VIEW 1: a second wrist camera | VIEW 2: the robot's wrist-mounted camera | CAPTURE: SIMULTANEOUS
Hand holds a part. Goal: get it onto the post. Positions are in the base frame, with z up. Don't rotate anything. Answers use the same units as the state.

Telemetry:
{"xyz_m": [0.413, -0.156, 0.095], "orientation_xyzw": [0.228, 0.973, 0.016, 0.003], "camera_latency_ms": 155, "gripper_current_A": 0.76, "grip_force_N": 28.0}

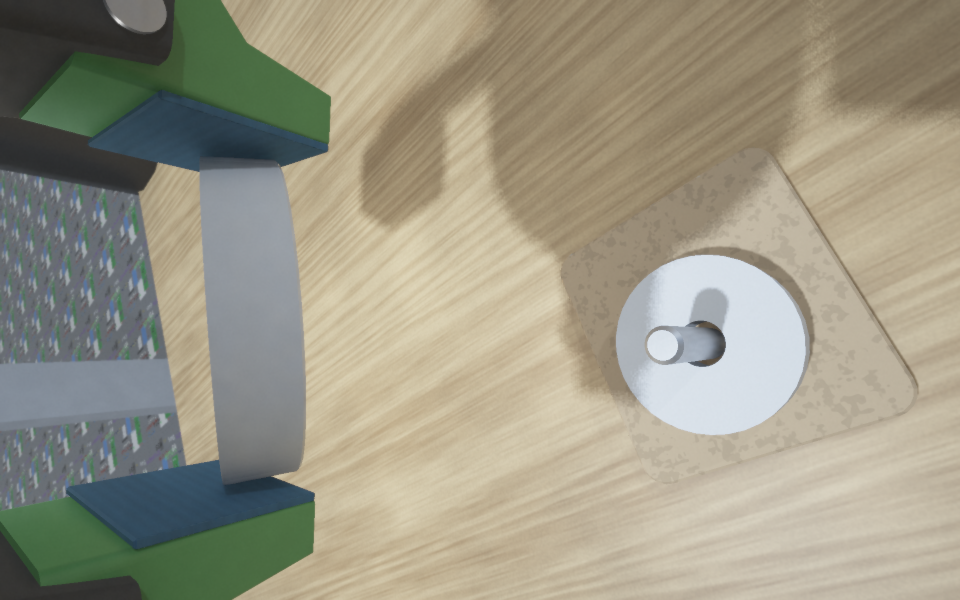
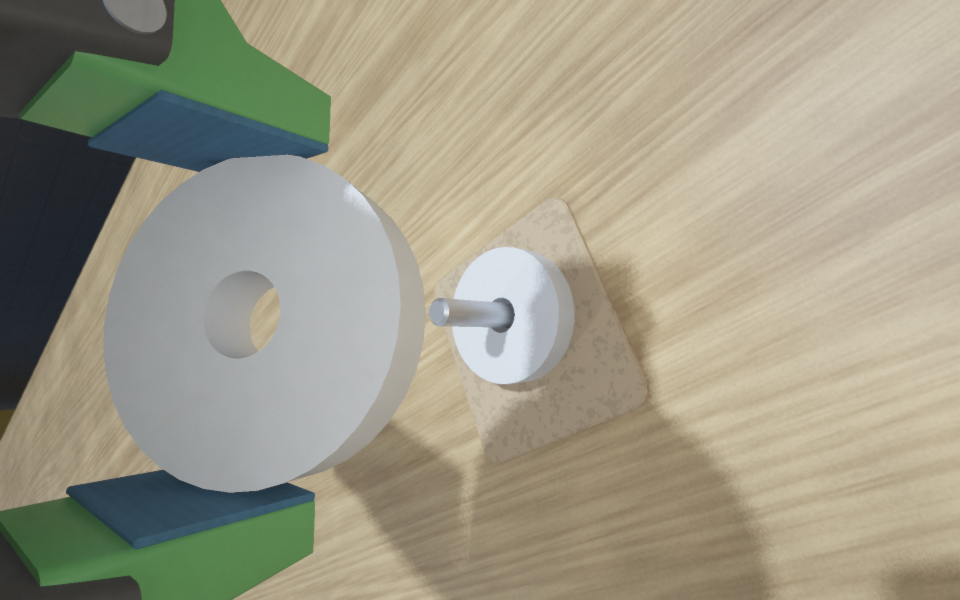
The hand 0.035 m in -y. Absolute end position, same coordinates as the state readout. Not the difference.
[0.413, -0.191, 0.095]
